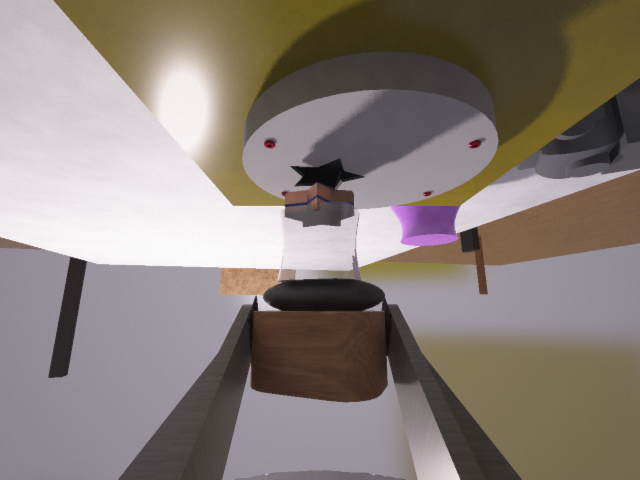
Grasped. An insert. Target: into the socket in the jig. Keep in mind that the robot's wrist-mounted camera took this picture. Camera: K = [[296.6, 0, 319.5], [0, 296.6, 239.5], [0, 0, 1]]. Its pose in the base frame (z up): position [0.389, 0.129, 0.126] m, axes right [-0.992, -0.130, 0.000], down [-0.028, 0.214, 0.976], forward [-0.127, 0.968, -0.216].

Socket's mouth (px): (325, 176)
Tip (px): (319, 195)
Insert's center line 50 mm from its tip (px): (319, 302)
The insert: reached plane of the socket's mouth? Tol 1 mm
No
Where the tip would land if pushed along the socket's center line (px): (319, 177)
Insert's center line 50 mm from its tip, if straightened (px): (319, 302)
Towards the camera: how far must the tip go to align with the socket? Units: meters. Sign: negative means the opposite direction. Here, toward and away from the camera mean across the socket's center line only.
0.001
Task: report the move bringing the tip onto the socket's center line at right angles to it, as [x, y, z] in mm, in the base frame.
[-2.3, -1.4, 0.0]
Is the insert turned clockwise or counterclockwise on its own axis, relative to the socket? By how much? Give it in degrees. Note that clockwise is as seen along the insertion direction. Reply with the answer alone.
Counterclockwise, 22°
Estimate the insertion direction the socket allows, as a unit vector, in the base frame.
[0.00, 0.00, -1.00]
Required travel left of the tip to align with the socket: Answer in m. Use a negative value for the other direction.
-0.002
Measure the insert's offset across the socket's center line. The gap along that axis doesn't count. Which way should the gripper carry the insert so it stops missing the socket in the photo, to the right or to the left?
It should carry it to the right.
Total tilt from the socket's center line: 0°
